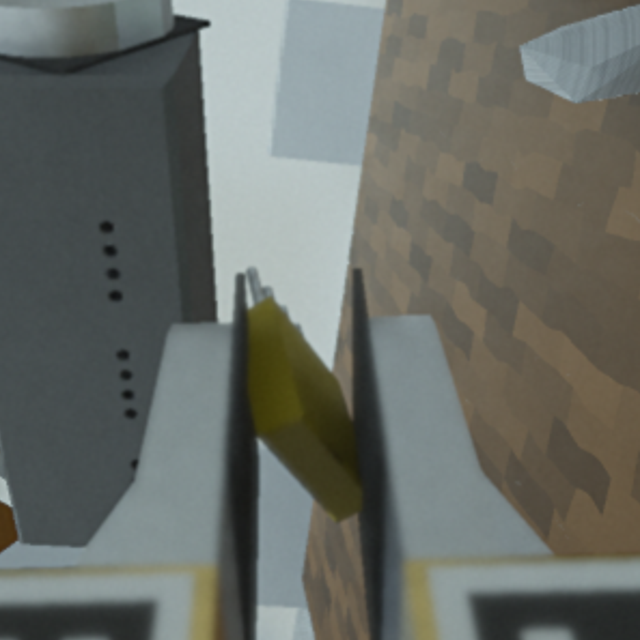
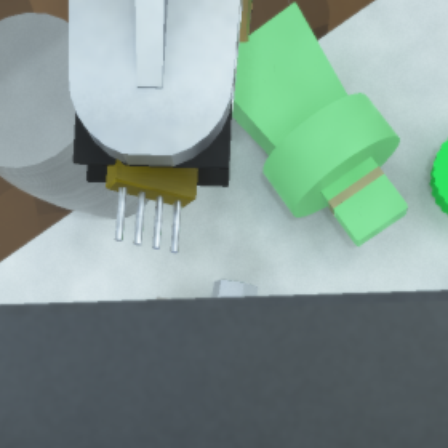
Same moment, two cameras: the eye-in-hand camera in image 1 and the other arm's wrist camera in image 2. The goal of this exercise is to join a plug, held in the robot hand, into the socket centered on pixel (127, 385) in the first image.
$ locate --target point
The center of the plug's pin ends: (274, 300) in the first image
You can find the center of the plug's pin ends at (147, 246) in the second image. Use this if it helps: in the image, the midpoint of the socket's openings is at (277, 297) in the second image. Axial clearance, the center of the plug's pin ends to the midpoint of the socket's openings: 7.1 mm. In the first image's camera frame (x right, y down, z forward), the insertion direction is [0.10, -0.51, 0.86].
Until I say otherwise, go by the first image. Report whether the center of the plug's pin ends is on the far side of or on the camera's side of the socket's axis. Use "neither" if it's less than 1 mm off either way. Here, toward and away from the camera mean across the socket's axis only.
camera's side

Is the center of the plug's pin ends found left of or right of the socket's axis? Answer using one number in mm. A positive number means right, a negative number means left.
11.3

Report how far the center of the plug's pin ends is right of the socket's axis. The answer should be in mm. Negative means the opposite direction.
11.3

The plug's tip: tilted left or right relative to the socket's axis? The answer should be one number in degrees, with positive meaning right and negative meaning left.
-14

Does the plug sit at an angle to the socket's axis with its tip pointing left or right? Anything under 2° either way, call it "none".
left

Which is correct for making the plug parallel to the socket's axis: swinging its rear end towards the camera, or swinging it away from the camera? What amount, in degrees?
0°

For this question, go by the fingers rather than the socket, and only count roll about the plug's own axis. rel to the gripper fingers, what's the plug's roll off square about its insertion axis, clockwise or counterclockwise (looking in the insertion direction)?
counterclockwise

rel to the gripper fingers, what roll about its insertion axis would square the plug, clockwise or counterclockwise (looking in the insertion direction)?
clockwise

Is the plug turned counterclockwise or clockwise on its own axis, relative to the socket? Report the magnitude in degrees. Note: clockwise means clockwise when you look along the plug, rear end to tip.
counterclockwise, 30°

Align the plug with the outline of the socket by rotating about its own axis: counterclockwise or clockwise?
clockwise

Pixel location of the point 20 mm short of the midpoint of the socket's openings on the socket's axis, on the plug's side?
(76, 523)

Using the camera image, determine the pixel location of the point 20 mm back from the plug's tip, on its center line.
(318, 462)

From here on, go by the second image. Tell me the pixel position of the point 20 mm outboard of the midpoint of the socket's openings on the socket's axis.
(271, 100)

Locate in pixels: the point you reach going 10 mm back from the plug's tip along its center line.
(152, 172)

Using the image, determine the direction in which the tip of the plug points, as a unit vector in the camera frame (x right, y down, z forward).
[-0.06, 0.98, -0.21]

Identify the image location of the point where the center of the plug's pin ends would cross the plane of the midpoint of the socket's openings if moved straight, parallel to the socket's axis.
(148, 302)

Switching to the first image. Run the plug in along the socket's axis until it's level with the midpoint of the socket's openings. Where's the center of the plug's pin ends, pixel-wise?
(280, 261)

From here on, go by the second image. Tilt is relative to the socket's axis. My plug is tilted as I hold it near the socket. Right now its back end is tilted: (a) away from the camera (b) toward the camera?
a

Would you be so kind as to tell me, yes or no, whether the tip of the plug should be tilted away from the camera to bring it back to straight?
Yes
